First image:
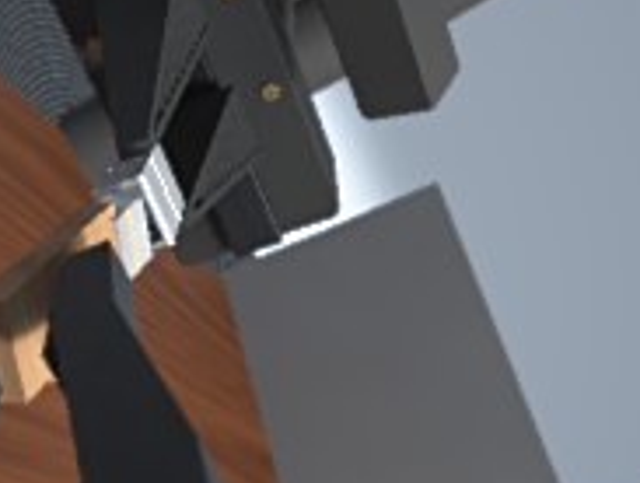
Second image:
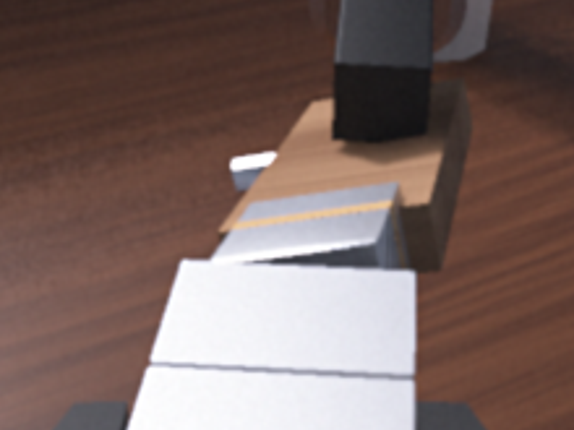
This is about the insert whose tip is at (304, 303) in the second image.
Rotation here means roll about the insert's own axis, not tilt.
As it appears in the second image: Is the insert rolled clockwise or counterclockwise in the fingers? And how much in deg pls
counterclockwise, 17°
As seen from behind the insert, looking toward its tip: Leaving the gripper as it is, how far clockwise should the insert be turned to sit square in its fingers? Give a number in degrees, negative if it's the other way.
-17
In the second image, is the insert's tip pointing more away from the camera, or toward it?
toward
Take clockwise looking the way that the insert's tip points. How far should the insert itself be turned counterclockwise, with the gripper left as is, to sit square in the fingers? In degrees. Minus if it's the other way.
17
